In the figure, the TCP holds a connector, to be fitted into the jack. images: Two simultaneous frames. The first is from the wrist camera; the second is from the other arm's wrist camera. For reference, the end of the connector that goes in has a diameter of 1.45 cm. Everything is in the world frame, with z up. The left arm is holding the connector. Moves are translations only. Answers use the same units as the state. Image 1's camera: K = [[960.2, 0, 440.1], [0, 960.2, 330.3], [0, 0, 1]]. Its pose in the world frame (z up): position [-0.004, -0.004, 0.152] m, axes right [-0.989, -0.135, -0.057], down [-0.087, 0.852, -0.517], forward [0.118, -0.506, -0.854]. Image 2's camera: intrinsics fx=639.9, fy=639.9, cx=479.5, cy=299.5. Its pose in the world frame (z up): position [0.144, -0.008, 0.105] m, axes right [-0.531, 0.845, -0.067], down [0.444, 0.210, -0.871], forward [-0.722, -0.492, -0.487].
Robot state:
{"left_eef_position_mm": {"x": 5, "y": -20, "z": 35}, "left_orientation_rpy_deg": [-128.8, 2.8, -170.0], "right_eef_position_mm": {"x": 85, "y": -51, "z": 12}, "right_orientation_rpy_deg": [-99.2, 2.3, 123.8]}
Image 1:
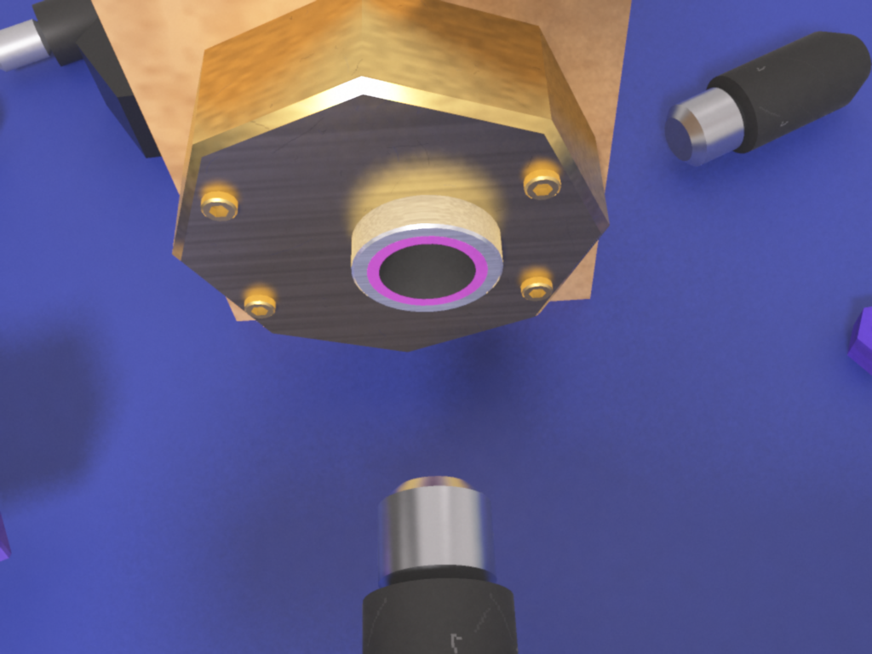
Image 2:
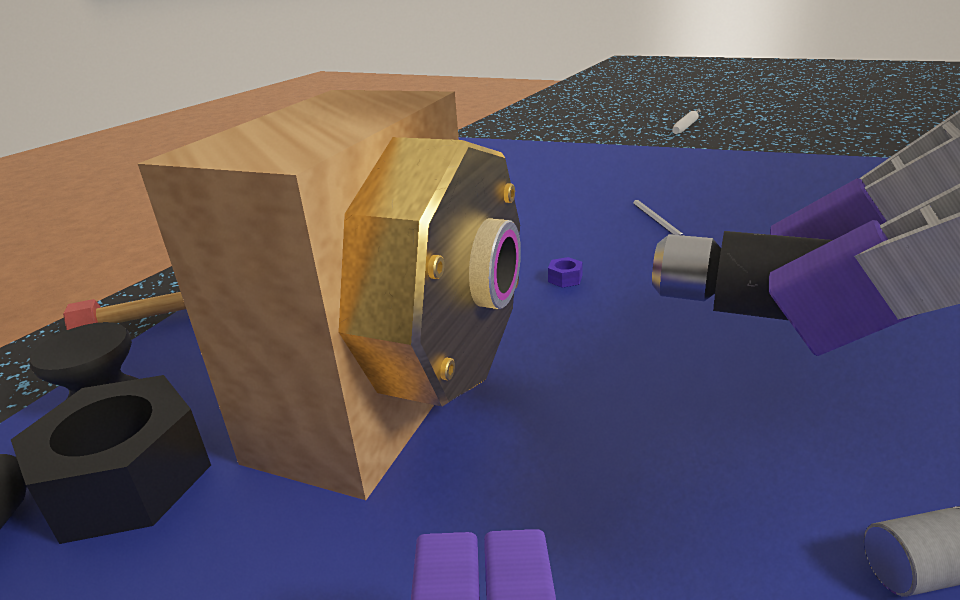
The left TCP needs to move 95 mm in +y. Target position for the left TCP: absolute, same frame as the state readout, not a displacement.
{"x": 5, "y": 75, "z": 35}
